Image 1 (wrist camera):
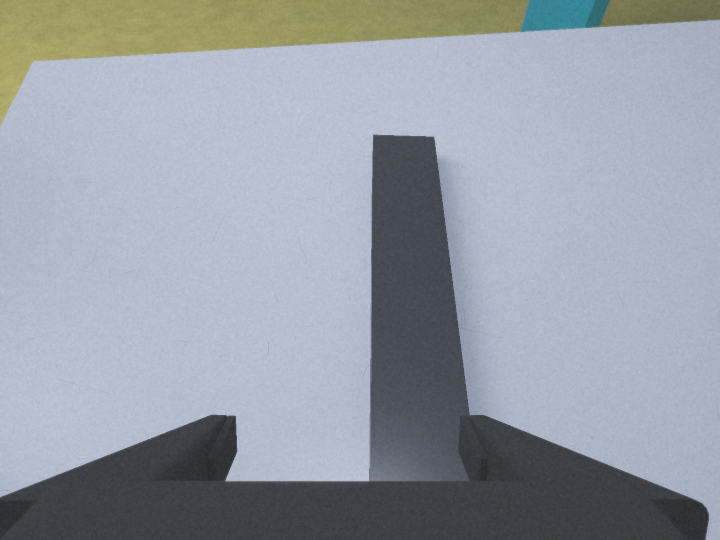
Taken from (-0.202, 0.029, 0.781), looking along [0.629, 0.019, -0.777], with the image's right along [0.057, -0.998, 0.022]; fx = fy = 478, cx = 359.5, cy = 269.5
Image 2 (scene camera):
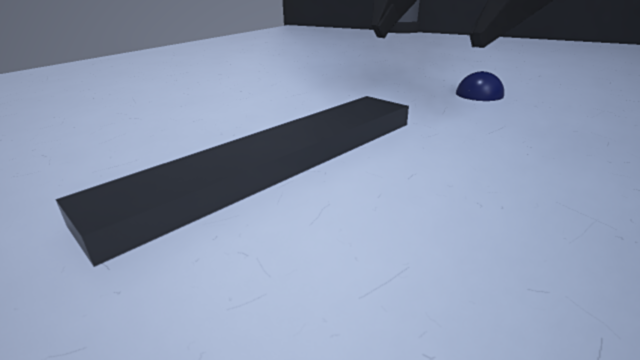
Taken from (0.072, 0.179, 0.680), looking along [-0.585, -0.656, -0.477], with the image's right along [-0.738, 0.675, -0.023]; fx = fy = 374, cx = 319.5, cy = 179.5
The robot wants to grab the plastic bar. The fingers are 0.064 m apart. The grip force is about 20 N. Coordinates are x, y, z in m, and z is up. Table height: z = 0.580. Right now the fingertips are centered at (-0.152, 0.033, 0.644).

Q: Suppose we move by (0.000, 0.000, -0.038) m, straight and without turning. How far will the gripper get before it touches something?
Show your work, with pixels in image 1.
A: Path of the gripper's tip: (348, 433) to (348, 473)
Height above the table: 0.064 m to 0.026 m
Nothing is in the way.
Answer: All the way
